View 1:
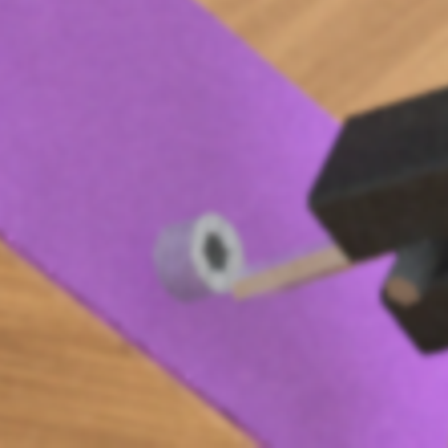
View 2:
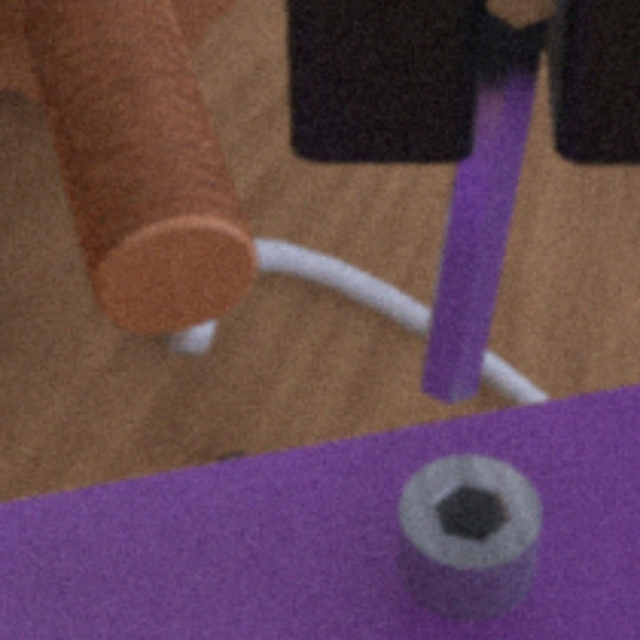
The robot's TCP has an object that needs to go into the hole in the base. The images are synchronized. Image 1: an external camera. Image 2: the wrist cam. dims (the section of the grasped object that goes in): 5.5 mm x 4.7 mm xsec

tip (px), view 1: (242, 288)
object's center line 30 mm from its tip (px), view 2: (498, 104)

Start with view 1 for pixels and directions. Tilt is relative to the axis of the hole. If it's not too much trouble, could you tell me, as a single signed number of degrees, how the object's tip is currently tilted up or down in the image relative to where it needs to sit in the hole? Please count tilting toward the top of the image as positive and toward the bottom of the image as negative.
-3°

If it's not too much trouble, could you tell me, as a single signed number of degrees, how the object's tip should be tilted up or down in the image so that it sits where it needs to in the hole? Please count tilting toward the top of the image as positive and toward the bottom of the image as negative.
+3°
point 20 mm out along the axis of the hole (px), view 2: (480, 351)
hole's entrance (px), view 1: (217, 253)
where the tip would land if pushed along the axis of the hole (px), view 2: (445, 438)

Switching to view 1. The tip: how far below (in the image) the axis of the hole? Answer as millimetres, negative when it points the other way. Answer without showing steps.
+6.0

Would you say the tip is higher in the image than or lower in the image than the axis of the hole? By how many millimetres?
lower, 6.0 mm

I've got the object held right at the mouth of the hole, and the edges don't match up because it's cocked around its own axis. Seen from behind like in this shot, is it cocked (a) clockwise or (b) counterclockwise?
a
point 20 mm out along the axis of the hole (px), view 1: (317, 223)

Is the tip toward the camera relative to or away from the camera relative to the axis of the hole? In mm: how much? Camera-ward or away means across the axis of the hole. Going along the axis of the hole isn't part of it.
toward, 5.3 mm

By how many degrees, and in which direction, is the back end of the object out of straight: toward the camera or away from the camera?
6°, toward the camera

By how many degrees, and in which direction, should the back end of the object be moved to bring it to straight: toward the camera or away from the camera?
6°, away from the camera
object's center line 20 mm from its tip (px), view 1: (334, 255)
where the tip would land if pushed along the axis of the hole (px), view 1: (206, 298)
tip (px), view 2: (448, 384)
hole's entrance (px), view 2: (470, 510)
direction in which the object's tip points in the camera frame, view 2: [-0.08, 0.75, 0.66]
